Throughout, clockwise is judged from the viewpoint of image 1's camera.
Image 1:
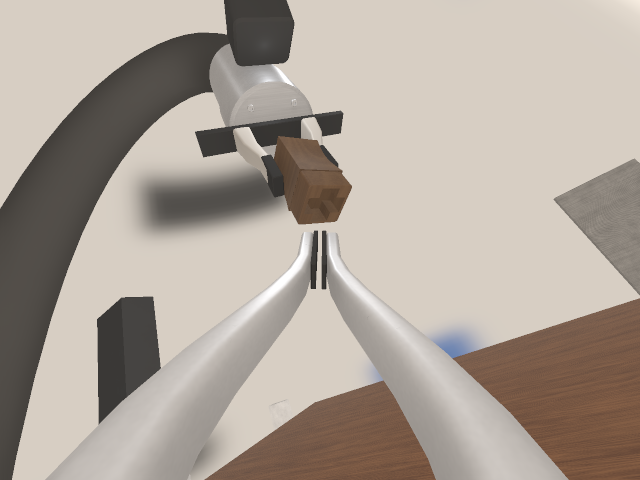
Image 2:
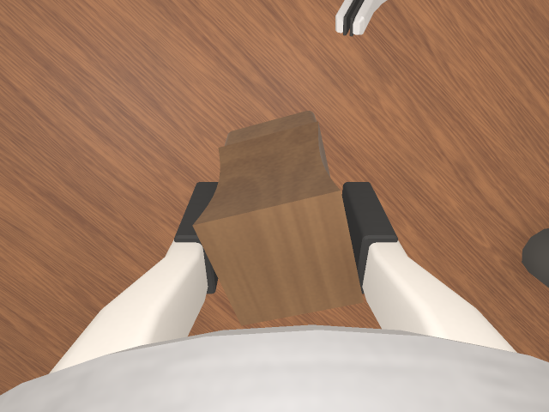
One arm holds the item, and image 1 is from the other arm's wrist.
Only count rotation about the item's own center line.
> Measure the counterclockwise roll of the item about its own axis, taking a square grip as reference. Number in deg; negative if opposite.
-15
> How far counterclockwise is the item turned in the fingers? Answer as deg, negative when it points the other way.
-15
